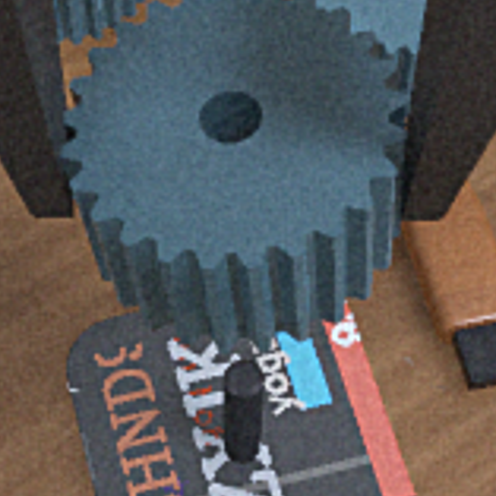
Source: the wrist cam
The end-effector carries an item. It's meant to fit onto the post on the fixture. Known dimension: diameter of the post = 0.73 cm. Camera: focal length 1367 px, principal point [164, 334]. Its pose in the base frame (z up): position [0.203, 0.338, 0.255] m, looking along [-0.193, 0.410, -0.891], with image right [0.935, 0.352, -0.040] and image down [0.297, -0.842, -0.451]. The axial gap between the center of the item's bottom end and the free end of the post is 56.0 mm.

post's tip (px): [244, 375]
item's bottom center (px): [243, 213]
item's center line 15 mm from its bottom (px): [235, 152]
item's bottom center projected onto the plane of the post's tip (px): [239, 383]
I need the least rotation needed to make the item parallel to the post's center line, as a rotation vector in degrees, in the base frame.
[-2, 4, 0]
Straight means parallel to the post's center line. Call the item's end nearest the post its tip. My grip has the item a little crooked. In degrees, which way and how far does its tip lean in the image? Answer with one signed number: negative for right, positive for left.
-5°
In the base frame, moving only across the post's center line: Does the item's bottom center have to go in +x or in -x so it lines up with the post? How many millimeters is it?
0.2 mm +x
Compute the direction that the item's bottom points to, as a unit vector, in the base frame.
[0.07, 0.04, -1.00]
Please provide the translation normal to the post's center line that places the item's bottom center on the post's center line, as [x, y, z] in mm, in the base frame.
[0.2, 1.7, 0.0]
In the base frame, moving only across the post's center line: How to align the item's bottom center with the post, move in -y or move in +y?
+y
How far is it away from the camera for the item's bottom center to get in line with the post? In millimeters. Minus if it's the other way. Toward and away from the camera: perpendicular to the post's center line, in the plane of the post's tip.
+1.5
